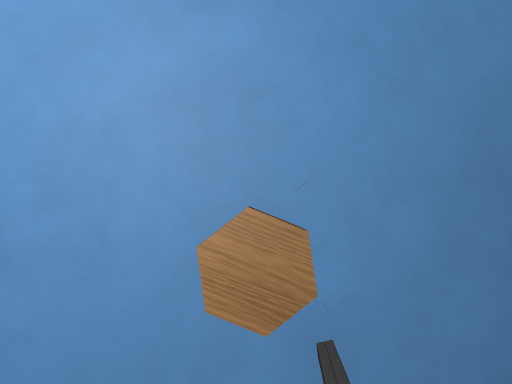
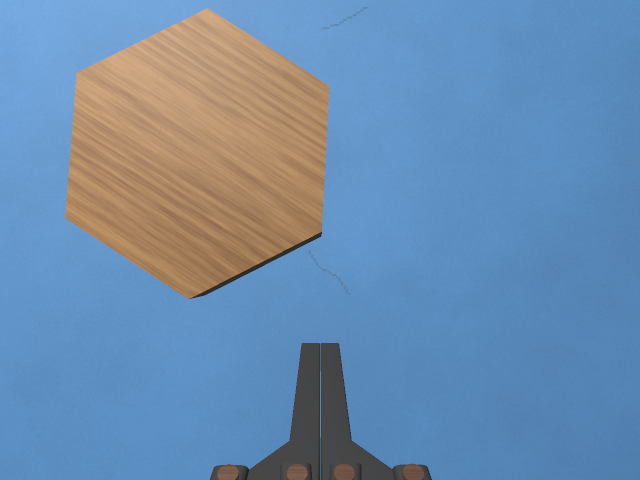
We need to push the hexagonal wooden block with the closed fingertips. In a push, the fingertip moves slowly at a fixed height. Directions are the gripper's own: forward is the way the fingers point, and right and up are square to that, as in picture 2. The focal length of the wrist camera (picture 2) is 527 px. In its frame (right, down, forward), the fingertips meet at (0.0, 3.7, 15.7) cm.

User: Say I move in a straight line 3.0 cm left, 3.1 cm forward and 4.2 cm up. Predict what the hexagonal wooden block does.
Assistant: It slides along with almost no turn.
